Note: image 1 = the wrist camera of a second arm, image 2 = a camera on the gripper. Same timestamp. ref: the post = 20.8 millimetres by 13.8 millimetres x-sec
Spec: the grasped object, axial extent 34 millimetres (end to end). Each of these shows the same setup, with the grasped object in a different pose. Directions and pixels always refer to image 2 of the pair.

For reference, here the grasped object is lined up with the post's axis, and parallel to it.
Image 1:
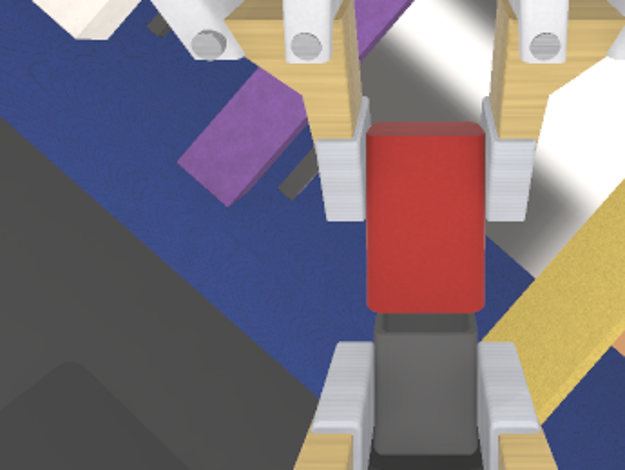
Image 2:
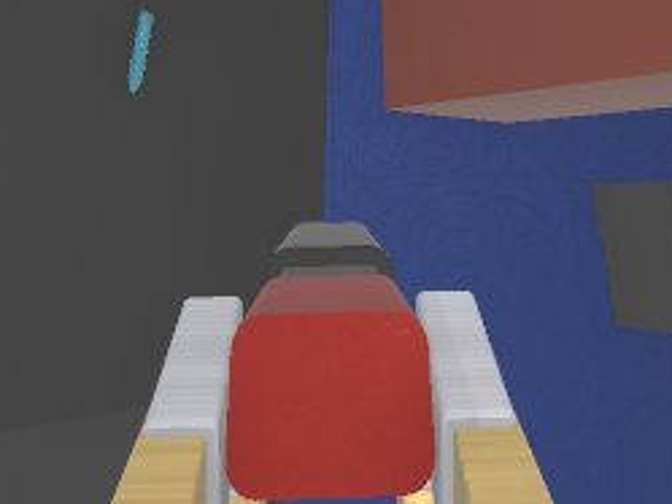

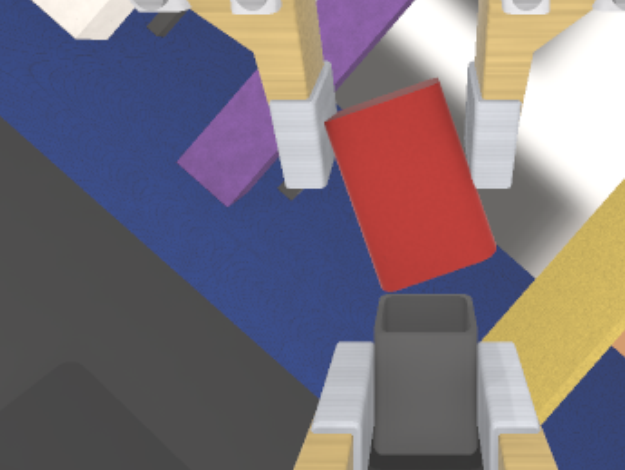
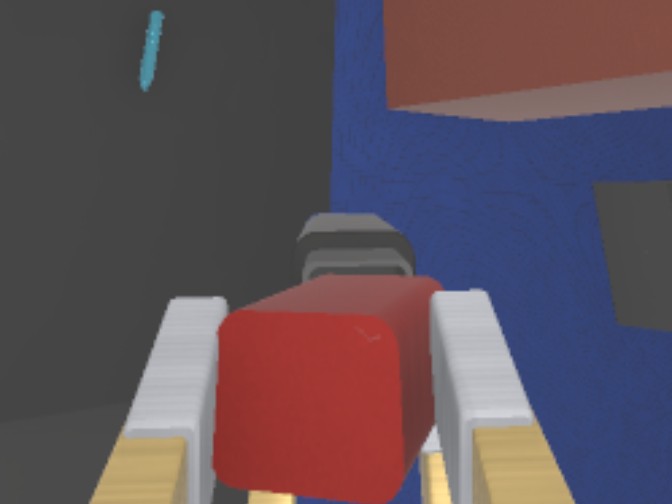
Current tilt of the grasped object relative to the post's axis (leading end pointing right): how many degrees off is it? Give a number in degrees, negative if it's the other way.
19
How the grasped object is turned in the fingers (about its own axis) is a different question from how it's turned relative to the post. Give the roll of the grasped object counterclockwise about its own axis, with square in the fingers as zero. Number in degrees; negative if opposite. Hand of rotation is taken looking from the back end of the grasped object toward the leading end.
0
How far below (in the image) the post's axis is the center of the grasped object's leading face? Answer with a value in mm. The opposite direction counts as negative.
2.2
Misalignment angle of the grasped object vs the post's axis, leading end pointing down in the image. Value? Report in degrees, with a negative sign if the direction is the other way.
-1
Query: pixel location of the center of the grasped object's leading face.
(378, 335)

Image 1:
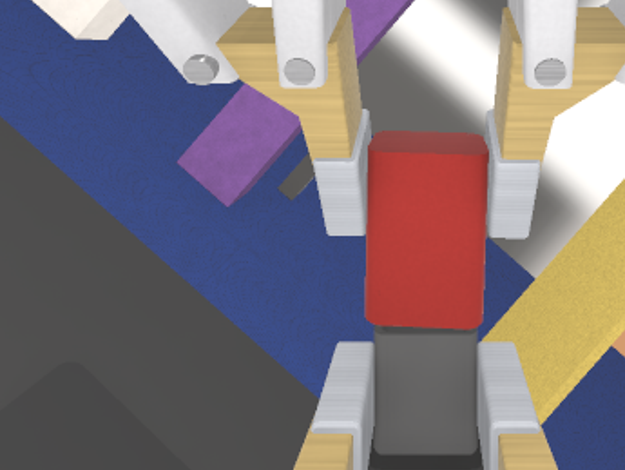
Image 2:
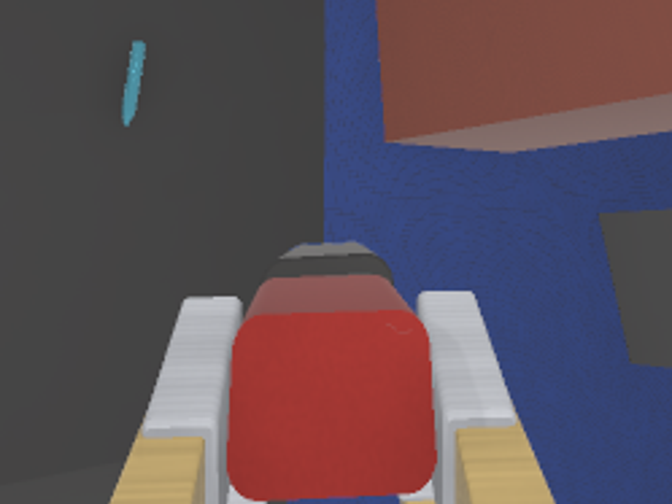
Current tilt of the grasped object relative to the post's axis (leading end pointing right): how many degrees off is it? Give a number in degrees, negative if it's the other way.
-2
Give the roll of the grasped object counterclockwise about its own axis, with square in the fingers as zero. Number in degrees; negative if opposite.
0
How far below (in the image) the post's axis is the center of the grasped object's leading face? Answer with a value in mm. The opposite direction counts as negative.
0.0
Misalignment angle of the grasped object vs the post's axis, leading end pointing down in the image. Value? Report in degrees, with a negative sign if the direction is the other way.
-3
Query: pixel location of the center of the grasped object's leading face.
(325, 336)

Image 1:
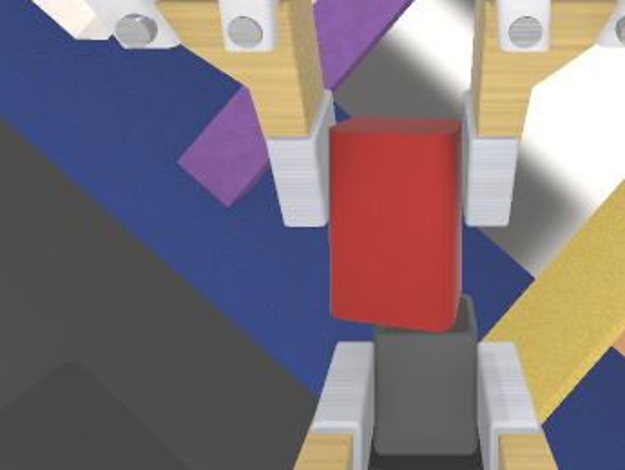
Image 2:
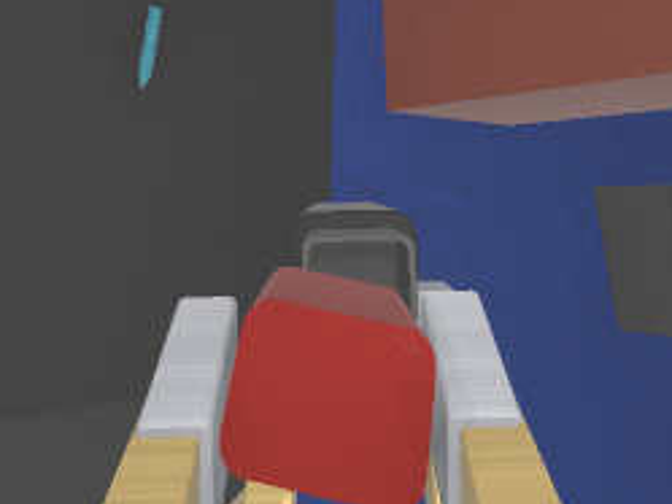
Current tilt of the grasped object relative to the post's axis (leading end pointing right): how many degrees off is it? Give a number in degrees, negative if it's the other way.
0
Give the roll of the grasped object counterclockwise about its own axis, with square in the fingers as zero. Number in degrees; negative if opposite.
-11
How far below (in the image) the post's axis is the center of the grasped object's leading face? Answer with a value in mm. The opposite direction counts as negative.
6.9
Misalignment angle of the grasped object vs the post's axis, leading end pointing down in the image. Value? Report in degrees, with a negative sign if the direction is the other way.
0
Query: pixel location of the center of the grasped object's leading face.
(329, 336)

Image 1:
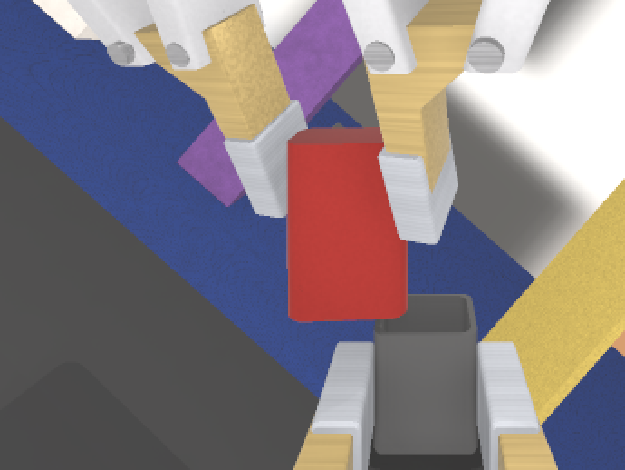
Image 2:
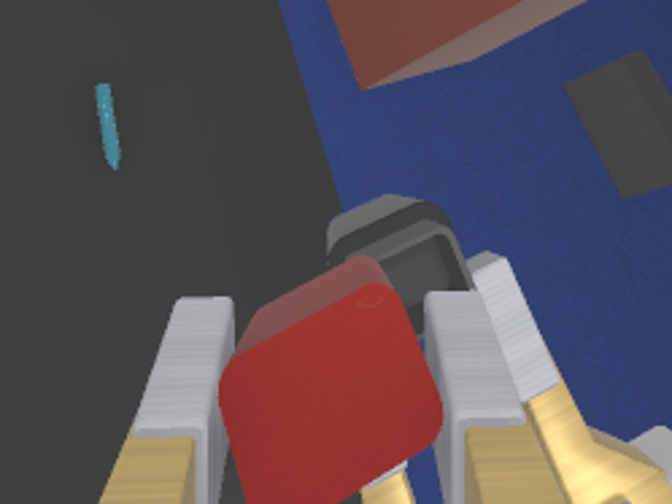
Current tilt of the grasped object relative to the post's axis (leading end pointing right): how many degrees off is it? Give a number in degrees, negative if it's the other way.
0
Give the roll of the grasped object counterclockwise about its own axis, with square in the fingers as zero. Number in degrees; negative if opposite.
23
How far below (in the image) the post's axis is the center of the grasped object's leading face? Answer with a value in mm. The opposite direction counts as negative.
5.9
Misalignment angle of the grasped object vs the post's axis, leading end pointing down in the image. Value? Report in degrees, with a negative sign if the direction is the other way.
0
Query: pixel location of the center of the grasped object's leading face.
(329, 336)

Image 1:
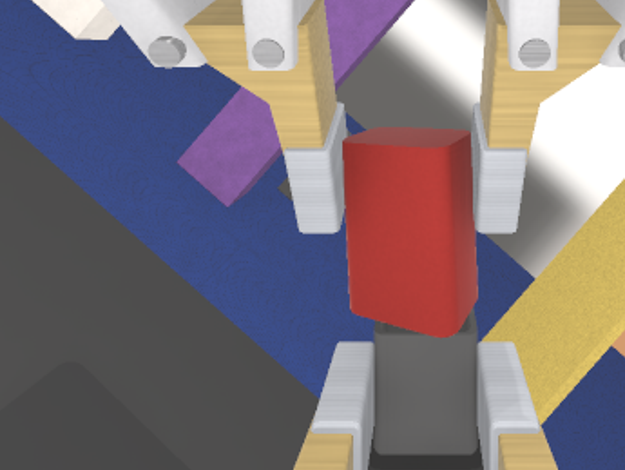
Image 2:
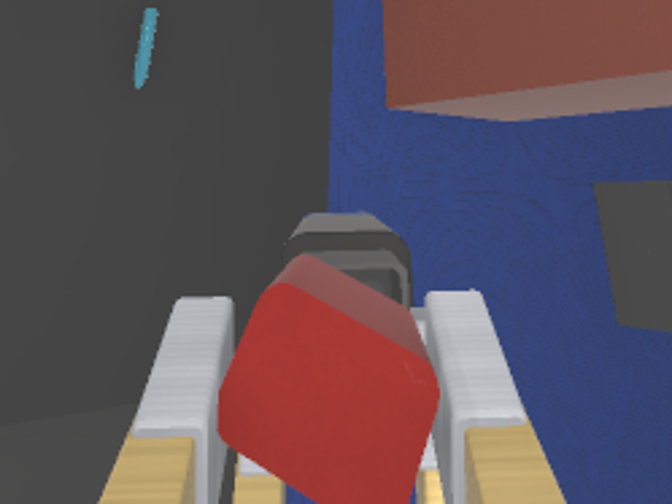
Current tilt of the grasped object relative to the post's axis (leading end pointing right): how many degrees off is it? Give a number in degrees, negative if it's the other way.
3
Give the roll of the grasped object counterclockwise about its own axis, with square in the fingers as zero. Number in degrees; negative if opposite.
-26
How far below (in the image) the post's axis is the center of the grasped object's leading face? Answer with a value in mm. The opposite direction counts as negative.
2.8
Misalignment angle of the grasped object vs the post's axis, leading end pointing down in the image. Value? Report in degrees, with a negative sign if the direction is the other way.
0
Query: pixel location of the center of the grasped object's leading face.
(337, 335)
